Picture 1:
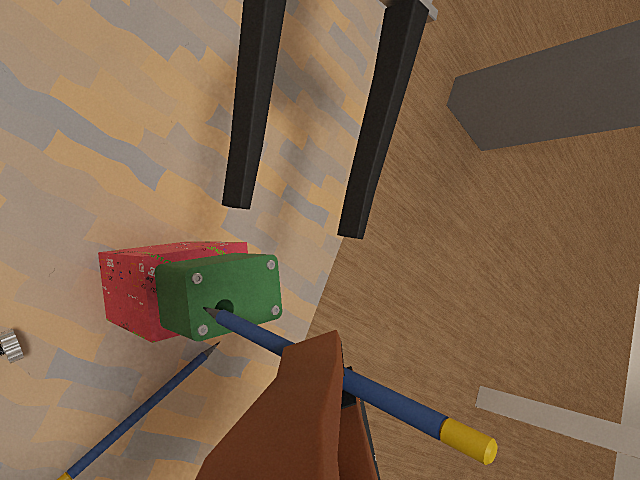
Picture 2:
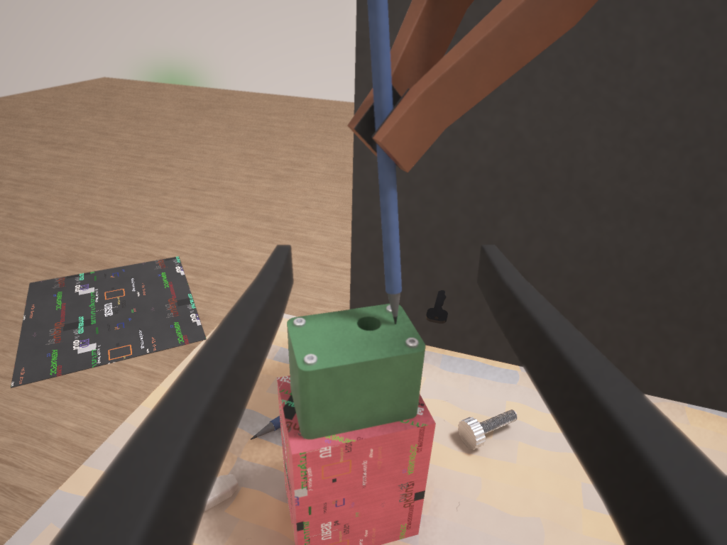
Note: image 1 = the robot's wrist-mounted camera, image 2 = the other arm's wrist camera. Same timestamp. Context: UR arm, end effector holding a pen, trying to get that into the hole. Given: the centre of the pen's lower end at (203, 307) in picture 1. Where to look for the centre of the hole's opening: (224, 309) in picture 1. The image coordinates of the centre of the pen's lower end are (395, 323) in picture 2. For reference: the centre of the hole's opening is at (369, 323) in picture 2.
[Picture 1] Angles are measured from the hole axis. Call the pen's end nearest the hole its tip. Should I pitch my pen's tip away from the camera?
Yes.
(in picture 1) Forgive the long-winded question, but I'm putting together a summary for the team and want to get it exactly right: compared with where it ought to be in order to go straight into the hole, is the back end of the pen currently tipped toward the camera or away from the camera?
Away
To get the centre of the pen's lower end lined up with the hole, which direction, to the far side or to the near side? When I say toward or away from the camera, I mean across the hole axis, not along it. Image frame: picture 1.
Far side
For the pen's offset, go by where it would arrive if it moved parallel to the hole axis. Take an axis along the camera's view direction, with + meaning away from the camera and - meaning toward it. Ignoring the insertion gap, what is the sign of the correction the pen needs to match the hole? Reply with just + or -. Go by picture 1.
+
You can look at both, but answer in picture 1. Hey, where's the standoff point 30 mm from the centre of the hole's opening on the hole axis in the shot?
(257, 318)
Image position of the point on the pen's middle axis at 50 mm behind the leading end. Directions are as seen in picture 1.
(267, 339)
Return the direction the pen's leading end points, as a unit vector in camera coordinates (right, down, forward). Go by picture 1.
[-0.71, -0.16, 0.68]
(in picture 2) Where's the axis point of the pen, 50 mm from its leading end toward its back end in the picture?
(389, 216)
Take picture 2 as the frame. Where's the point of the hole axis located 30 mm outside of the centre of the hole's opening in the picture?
(371, 265)
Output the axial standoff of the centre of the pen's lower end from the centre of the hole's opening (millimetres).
0.2 mm
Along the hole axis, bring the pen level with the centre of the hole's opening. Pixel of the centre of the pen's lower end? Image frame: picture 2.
(395, 324)
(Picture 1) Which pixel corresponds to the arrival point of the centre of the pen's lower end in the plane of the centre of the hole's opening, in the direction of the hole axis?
(203, 307)
